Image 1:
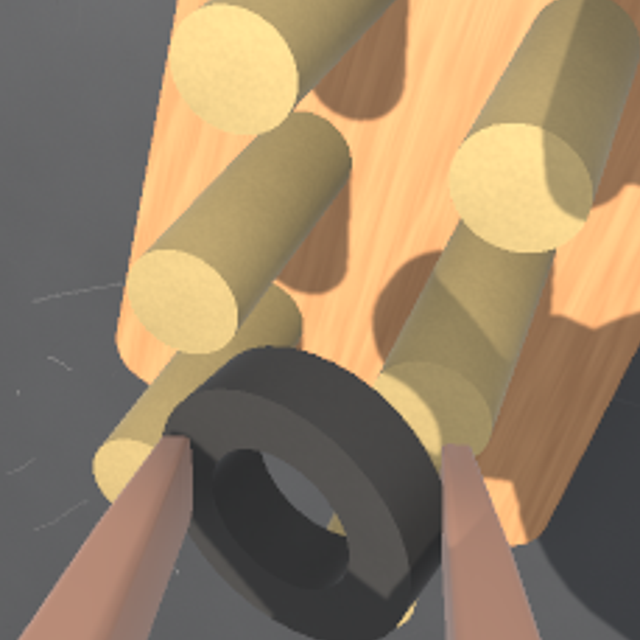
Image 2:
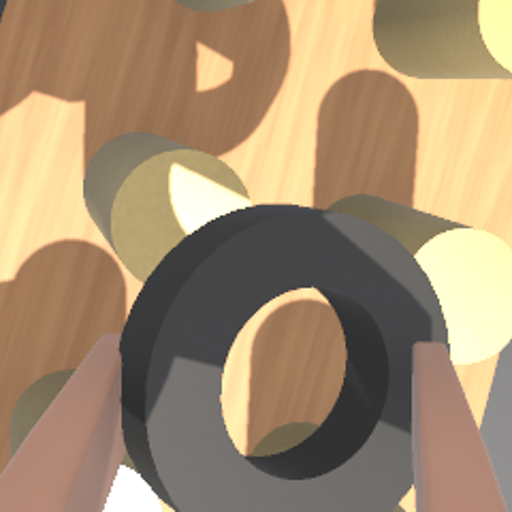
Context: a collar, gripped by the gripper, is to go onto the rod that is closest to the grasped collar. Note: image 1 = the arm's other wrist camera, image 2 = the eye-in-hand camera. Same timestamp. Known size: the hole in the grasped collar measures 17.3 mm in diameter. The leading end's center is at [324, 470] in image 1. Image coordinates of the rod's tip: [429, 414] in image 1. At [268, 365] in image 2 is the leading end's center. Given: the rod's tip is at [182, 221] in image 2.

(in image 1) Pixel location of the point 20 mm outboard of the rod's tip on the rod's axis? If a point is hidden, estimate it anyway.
[381, 524]

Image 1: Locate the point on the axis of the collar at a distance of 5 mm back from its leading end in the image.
[297, 499]

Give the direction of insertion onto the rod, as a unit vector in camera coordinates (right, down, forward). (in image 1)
[0.31, -0.44, 0.84]

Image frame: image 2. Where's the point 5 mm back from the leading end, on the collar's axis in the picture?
[291, 375]

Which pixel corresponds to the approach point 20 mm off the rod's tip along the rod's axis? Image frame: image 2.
[211, 243]

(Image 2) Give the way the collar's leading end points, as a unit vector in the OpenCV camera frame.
[-0.48, 0.04, 0.87]

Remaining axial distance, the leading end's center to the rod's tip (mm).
25 mm

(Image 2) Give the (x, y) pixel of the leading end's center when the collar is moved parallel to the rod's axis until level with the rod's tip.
[222, 316]

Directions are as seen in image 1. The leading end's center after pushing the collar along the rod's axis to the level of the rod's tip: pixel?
[394, 336]

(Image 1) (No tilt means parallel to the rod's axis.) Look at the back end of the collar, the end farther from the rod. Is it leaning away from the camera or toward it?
Away

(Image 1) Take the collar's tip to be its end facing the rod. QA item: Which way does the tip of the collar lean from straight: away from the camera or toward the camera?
The tip leans 5° toward the camera.

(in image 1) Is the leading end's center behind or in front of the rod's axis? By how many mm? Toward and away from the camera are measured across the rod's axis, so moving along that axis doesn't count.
9 mm in front

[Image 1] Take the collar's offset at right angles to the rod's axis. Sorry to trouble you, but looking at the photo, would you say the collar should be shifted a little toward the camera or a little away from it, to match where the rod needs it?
away

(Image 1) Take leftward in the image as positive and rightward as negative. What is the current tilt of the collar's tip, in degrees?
-12°

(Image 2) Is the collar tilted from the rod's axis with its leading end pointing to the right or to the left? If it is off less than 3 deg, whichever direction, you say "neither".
Left

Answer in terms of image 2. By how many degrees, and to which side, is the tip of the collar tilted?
13° to the left
